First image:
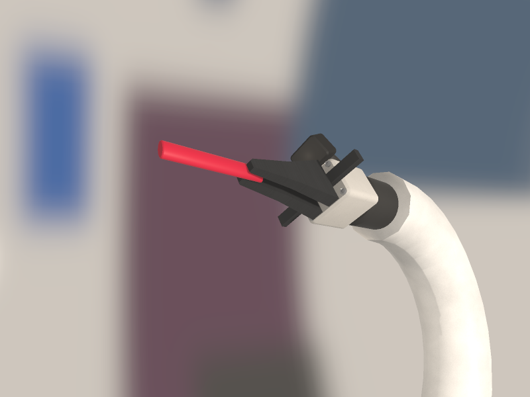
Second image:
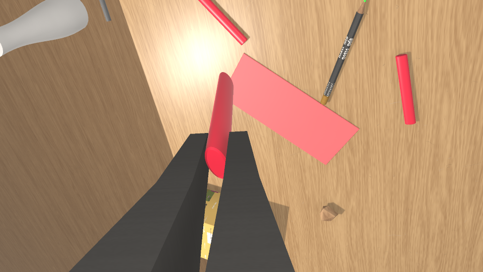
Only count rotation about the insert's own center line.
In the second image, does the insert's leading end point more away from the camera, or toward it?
Away
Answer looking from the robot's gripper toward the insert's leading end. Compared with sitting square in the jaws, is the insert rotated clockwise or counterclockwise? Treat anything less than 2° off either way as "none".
Counterclockwise
